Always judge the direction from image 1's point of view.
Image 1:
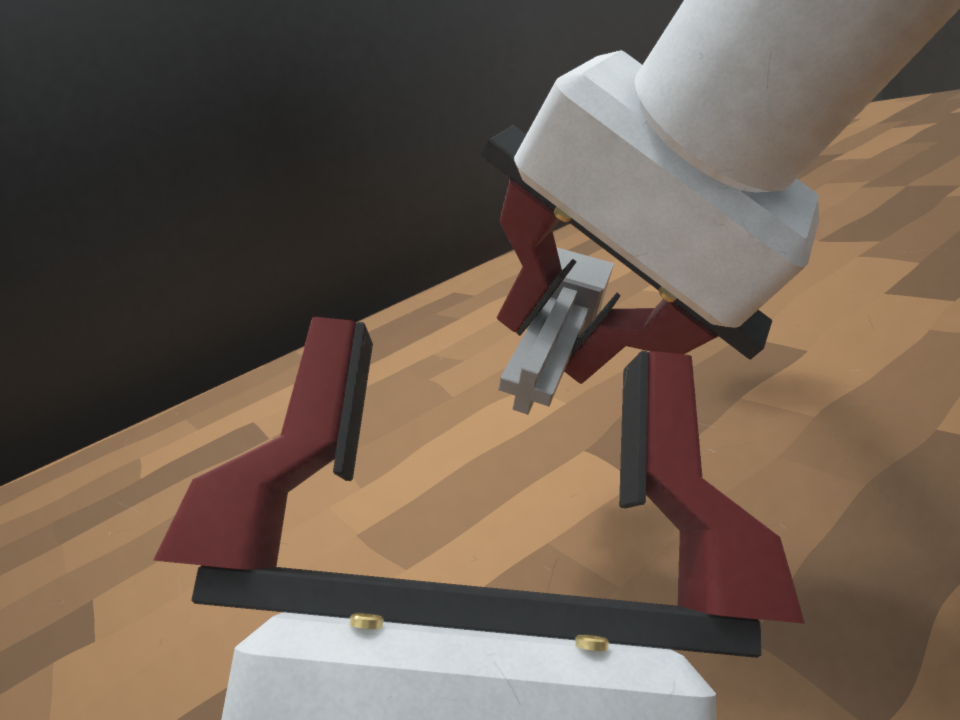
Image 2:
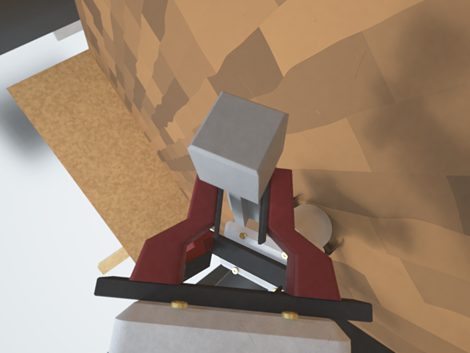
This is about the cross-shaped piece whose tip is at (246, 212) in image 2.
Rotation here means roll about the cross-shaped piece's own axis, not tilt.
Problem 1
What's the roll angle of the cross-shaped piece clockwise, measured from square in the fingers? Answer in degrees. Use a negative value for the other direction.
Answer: -21
